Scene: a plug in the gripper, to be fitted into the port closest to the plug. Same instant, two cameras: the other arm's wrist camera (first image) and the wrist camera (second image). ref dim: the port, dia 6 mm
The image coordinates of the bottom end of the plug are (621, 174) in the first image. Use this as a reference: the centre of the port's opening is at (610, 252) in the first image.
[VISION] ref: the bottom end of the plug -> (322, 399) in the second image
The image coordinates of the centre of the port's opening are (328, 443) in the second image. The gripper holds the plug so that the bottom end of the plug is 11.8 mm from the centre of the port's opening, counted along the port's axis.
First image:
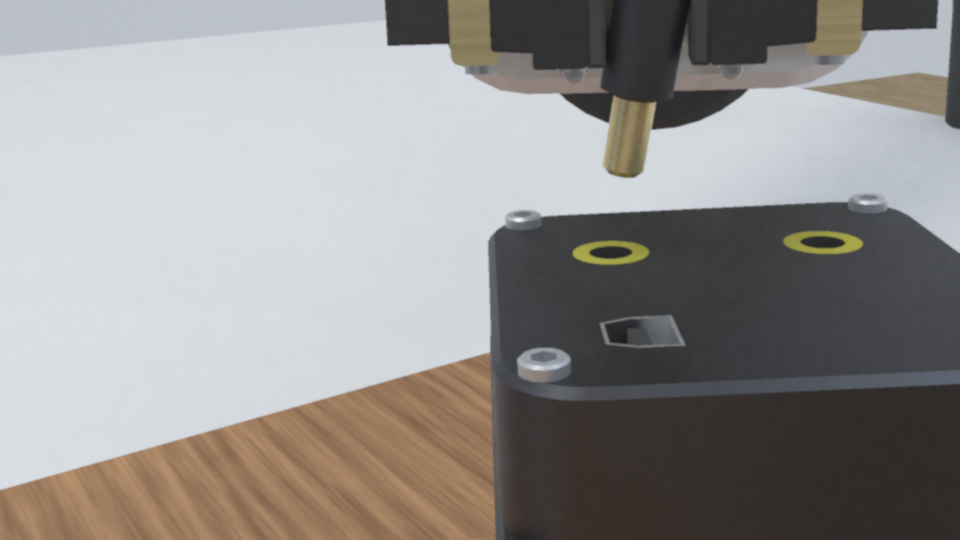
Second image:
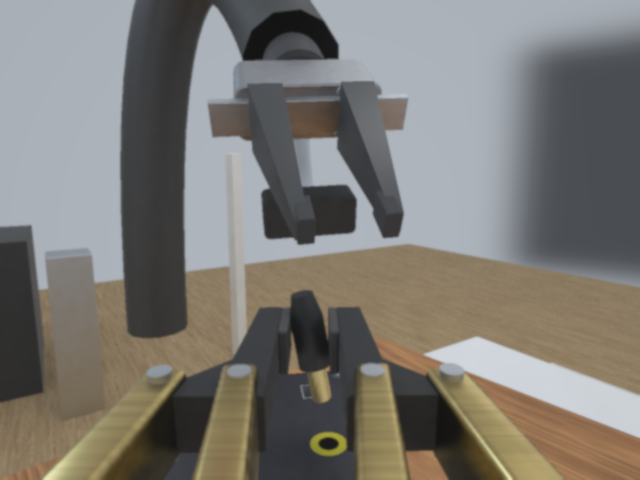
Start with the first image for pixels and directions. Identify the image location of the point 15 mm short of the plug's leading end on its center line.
(641, 60)
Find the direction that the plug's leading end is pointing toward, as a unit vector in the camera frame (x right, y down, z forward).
[-0.12, 0.93, 0.33]
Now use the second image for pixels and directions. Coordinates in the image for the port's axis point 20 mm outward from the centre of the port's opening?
(328, 377)
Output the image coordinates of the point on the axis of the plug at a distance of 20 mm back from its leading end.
(309, 334)
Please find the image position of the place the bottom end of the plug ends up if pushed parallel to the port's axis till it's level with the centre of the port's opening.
(322, 437)
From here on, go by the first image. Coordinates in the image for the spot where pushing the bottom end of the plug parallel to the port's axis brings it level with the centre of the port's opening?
(622, 258)
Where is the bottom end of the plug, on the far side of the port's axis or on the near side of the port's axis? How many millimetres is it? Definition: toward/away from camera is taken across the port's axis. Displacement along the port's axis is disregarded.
2.9 mm to the near side
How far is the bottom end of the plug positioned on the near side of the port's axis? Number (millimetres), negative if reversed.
2.9
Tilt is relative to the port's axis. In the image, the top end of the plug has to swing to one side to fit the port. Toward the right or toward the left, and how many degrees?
Toward the left, 10.1°
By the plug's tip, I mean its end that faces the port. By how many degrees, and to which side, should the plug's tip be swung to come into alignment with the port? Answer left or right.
10.1 degrees, right
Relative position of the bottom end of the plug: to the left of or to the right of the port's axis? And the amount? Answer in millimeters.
1.6 mm right
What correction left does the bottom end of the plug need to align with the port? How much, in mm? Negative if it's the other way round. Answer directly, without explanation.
1.6
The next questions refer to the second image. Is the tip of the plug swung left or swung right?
It's swung right.
